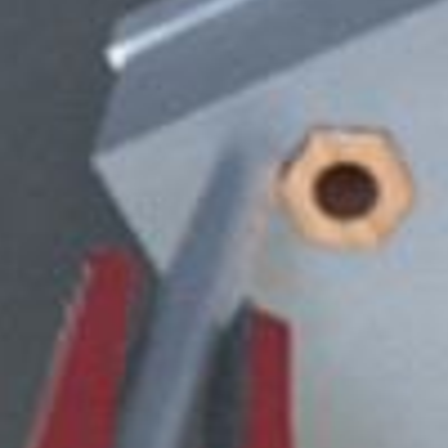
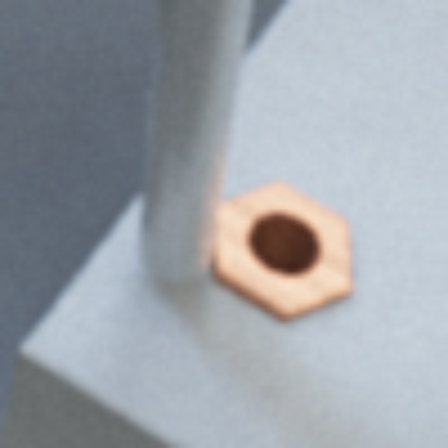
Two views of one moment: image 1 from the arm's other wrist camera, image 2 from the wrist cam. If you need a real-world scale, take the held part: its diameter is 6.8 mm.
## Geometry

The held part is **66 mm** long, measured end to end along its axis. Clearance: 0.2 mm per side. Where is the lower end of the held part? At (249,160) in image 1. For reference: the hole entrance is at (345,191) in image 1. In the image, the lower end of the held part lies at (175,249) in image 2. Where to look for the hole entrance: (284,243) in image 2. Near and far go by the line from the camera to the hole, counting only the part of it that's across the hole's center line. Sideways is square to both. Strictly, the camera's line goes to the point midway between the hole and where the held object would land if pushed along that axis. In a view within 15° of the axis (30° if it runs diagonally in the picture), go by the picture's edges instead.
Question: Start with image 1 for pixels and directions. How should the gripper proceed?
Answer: Swing the held part's rear end 5° right and 3° to the far side, pivoting on its tip. Shift the held part 10.0 mm right and 3.0 mm to the far side. Then guide it straight in.
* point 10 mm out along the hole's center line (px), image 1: (345,237)
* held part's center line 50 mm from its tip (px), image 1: (155,409)
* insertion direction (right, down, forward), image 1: [0.05, -0.53, 0.85]
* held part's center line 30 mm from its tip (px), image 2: (202,25)
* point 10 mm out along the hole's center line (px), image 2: (310,178)
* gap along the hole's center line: 0.5 mm
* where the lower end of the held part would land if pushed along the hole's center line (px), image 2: (174,252)
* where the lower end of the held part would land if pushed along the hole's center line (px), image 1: (249,158)
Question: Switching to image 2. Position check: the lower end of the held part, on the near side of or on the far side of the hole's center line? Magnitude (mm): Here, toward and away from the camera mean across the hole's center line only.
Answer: near side, 5.2 mm
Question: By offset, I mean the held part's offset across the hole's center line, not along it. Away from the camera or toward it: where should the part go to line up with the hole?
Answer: Away from it
